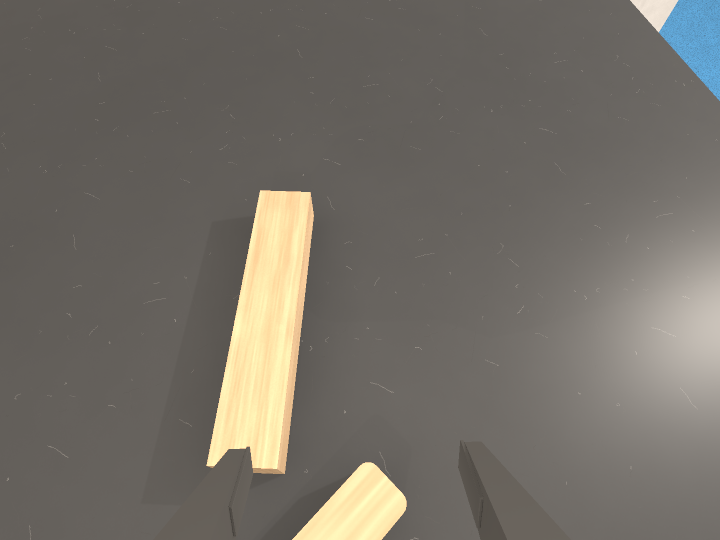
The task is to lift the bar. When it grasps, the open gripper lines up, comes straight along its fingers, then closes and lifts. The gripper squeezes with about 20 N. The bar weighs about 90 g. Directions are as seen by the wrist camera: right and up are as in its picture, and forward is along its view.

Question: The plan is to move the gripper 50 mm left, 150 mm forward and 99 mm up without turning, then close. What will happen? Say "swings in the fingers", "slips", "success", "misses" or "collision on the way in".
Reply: success

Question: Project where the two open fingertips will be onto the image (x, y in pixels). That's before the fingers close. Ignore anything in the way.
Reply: (232, 213) and (333, 211)

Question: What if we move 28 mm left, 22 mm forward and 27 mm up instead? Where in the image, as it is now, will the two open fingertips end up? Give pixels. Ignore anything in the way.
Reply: (192, 362) and (371, 357)

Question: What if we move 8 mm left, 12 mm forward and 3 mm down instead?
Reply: (238, 452) and (429, 446)

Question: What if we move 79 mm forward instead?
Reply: (290, 391) and (423, 388)

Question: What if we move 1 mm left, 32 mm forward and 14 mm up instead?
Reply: (269, 390) and (439, 385)
